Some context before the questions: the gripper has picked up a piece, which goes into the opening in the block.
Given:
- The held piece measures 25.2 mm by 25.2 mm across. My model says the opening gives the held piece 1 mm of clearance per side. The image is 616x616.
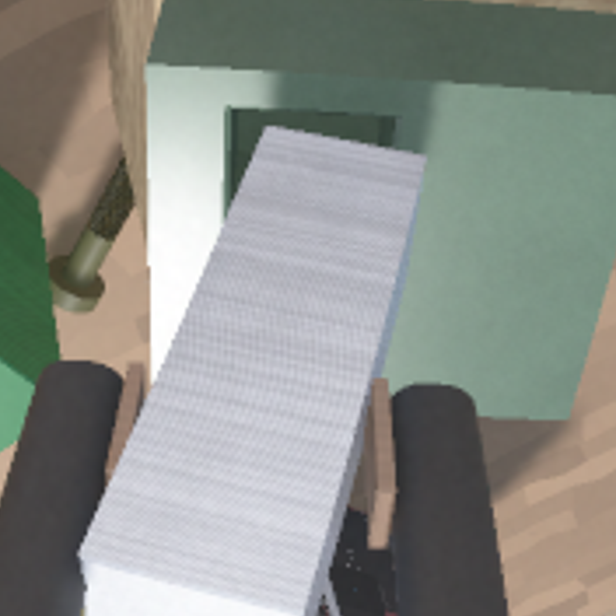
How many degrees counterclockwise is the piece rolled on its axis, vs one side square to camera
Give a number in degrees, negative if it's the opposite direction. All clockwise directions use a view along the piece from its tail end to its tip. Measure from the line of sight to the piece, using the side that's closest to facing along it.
9
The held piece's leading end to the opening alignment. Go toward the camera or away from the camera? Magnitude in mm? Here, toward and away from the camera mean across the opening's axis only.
4.8 mm away
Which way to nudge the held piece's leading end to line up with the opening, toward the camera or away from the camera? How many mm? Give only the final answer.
4.8 mm away
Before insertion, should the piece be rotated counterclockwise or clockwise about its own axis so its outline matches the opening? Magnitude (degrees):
1° counterclockwise
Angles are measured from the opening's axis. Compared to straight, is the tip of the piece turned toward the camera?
Yes
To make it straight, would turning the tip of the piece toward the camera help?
No
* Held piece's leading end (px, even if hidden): (339, 201)
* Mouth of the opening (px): (308, 183)
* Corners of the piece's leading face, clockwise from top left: (270, 126), (423, 156), (404, 272), (263, 242)
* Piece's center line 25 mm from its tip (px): (304, 307)
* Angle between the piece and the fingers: 17°
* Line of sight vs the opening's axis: 35°
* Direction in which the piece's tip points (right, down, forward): [0.29, -0.63, 0.72]
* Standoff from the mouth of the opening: 11.7 mm
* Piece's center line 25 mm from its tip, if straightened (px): (339, 304)
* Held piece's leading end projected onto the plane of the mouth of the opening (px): (339, 160)
